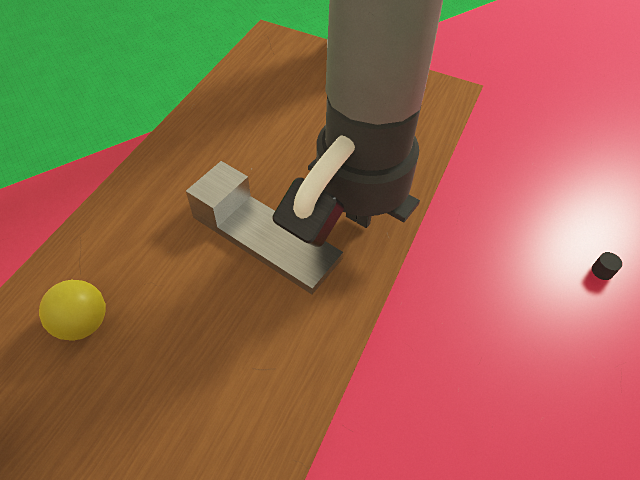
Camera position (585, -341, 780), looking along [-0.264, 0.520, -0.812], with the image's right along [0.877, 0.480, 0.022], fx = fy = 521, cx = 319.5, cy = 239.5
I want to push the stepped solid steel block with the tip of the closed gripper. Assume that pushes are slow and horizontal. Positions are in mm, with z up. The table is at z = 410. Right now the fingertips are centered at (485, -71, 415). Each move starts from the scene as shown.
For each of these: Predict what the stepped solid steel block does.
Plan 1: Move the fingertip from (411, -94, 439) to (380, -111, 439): It slides, and turns counterclockwise by about 20° (seen from above).
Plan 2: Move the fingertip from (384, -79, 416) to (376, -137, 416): It slides, and turns counterclockwise by about 30° (seen from above).
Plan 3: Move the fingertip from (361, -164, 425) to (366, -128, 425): It slides, and turns clockwise by about 10° (seen from above).
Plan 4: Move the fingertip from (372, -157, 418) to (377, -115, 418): It slides, and turns clockwise by about 20° (seen from above).
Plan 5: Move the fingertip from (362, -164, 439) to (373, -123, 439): It slides, and turns clockwise by about 10° (seen from above).
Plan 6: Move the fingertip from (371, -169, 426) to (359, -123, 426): It slides, and turns clockwise by about 15° (seen from above).
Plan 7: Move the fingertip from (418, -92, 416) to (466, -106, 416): It slides along with almost no turn.
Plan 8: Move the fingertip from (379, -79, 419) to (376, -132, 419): It slides, and turns counterclockwise by about 25° (seen from above).
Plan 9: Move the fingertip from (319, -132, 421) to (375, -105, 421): It slides, and turns clockwise by about 10° (seen from above).
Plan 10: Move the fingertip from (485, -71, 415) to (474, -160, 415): It slides, and turns clockwise by about 30° (seen from above).
